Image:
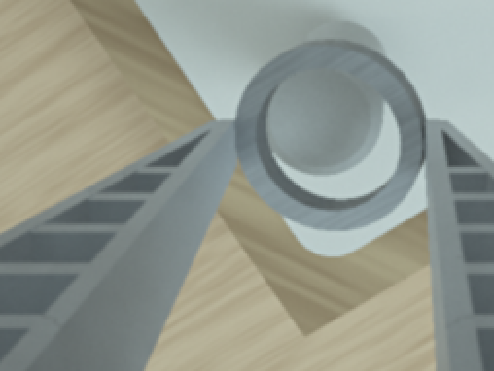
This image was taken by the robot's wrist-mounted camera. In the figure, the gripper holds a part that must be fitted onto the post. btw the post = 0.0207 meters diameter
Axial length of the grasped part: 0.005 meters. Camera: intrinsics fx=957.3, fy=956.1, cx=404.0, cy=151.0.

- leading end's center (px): [335, 131]
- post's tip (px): [319, 118]
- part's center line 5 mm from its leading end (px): [327, 140]
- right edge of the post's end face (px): [370, 118]
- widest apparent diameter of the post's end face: 102 px
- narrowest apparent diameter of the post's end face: 98 px
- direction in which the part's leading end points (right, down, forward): [0.17, -0.29, 0.94]
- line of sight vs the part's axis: 21 deg
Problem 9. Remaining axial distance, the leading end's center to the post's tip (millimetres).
Can't tell exactly when looking along the axis: roughly 0 to 16 mm. A look from the side would settle it.
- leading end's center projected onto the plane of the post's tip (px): [340, 116]
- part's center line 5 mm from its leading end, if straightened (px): [333, 138]
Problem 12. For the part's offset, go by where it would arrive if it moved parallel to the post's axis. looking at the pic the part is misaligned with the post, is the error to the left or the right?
to the right
